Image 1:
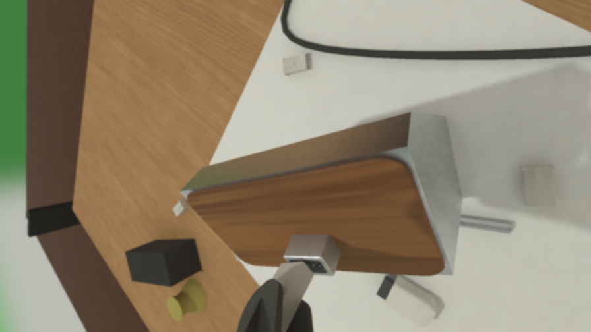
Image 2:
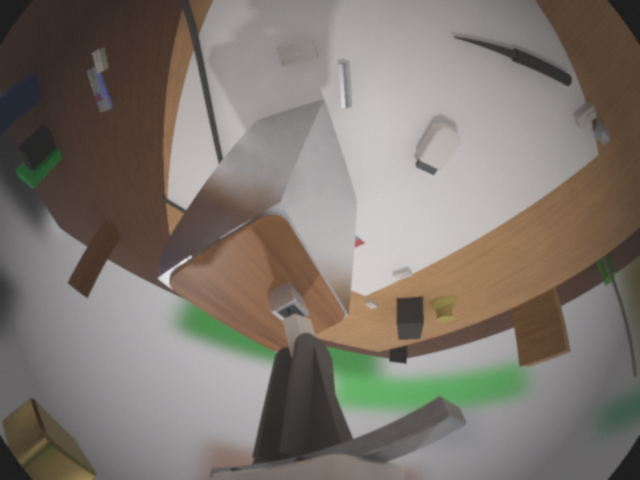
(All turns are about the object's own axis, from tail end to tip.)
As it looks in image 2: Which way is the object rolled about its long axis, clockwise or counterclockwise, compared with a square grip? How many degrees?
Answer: Clockwise, 8°
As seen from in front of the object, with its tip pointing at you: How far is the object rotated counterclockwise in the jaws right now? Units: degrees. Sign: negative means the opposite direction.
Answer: 8
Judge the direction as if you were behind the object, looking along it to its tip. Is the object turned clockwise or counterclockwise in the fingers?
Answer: Clockwise
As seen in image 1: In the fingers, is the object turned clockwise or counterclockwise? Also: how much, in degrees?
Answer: Clockwise, 8°
